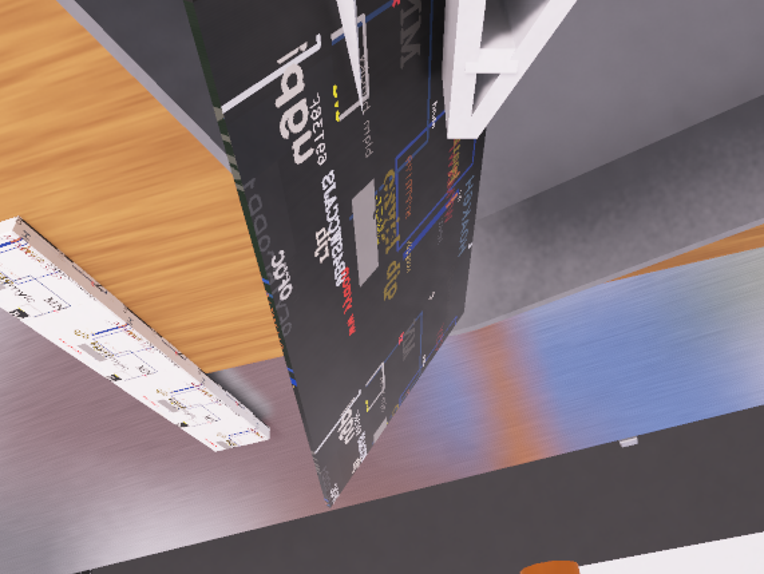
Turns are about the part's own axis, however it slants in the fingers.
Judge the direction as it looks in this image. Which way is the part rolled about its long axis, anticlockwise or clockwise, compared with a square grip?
Clockwise

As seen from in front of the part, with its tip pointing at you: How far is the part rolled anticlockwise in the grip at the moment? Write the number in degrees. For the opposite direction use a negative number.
30

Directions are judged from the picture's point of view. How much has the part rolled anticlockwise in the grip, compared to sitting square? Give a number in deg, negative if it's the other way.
-30

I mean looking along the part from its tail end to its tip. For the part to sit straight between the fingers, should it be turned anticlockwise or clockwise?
Anticlockwise
